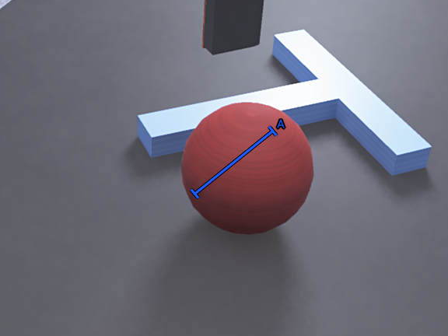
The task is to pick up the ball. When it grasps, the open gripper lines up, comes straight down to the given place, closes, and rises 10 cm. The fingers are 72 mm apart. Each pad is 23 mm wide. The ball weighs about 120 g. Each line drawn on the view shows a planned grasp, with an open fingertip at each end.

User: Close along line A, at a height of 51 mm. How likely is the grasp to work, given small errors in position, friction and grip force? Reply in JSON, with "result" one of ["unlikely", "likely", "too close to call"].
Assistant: {"result": "unlikely"}
